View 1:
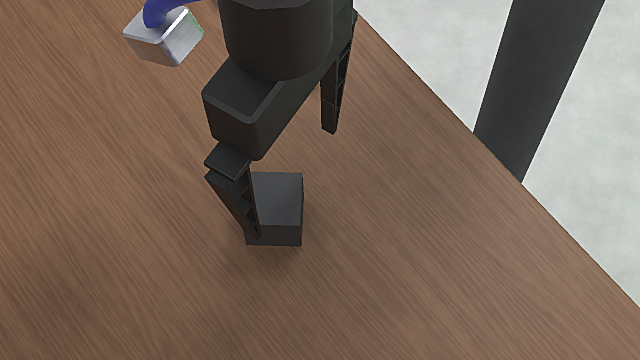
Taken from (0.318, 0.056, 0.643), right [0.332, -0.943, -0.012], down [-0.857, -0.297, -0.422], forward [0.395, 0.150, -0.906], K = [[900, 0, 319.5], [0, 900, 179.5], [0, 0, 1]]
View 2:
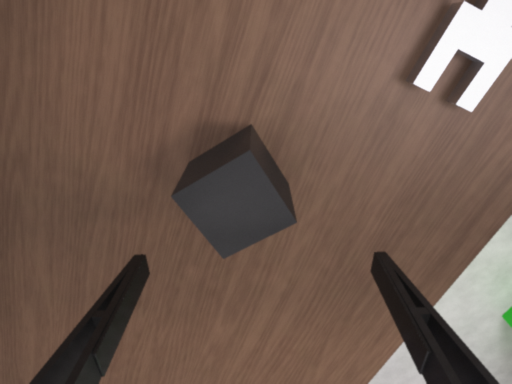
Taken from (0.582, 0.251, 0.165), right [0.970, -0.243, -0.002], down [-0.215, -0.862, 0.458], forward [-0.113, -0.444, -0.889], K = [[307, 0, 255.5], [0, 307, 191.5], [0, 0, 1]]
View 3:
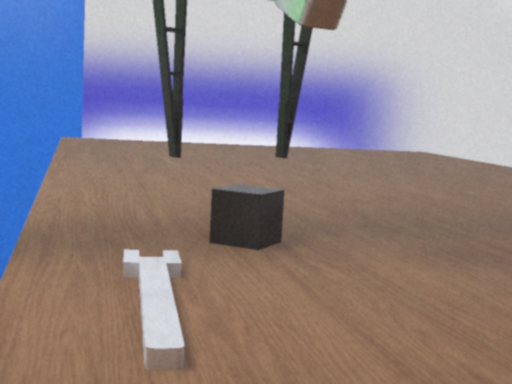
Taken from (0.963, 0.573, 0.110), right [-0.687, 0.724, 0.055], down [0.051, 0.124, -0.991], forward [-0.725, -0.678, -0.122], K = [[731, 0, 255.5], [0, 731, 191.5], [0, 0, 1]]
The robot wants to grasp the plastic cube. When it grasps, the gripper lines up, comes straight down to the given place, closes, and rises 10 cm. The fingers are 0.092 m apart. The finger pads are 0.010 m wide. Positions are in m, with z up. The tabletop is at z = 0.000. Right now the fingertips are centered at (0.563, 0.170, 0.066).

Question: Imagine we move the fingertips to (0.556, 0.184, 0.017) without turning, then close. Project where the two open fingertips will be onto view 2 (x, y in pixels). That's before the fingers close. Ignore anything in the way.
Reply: (153, 185) and (325, 183)

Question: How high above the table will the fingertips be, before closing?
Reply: 0.017 m

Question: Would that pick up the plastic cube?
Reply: Yes

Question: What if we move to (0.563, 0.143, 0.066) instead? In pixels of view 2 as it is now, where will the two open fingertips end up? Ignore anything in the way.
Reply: (171, 308) and (376, 306)

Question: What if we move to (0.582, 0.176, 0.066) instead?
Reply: (187, 242) and (420, 240)

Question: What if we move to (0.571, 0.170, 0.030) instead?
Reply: (184, 214) and (364, 212)

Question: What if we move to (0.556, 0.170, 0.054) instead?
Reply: (142, 249) and (347, 246)
